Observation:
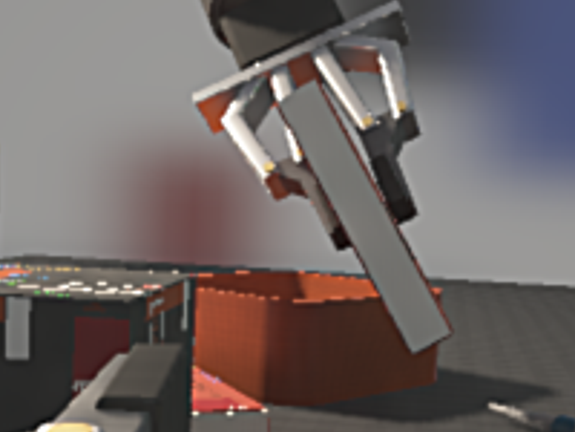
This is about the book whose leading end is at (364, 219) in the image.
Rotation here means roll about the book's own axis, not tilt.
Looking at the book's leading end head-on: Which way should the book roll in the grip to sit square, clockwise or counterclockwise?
Clockwise
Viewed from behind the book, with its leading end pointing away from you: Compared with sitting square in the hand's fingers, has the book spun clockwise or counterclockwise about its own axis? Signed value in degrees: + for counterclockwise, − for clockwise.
-4
